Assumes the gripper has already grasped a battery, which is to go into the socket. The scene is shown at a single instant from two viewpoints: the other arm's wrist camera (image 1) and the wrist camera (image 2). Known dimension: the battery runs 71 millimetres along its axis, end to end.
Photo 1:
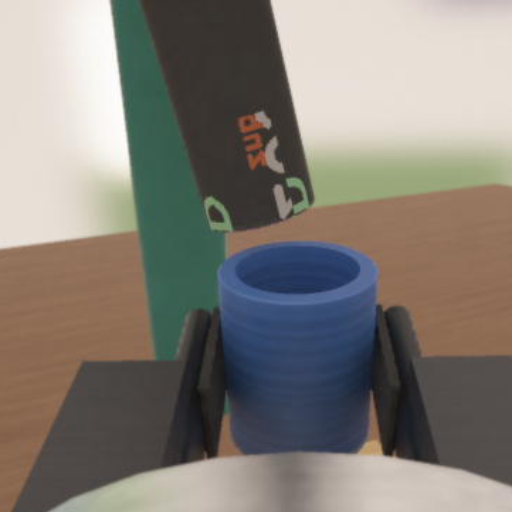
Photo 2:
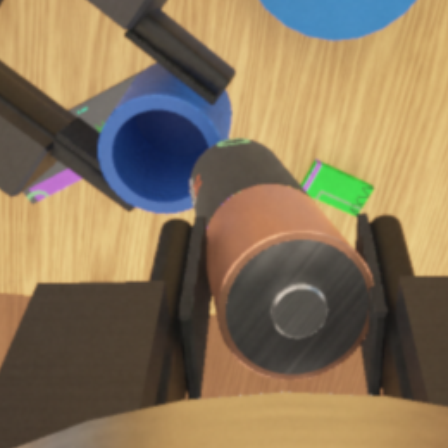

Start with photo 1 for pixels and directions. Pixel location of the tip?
(261, 213)
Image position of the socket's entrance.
(297, 267)
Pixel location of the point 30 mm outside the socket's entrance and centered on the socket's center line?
(295, 79)
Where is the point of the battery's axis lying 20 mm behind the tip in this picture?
(233, 105)
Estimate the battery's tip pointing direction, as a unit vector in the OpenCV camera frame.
[0.23, 0.86, 0.45]
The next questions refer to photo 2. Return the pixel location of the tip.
(238, 185)
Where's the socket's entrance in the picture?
(161, 157)
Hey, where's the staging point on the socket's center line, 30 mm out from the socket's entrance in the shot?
(139, 213)
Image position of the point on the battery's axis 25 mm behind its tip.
(253, 216)
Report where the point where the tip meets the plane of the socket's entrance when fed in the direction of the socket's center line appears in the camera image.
(239, 178)
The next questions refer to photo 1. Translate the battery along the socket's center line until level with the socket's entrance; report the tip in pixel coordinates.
(262, 236)
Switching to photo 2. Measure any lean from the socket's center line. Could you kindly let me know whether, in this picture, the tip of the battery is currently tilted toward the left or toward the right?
The tip is tilted toward the left.
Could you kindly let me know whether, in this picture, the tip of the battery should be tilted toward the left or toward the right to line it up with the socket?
The tip should be tilted toward the right.
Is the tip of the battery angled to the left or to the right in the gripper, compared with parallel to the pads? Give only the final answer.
Left
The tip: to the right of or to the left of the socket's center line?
Right
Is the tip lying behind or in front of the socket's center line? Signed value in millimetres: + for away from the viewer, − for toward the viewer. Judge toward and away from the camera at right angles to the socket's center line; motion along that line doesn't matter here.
0
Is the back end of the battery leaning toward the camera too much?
Yes
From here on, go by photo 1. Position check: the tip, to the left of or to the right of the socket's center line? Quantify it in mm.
Left, 6 mm
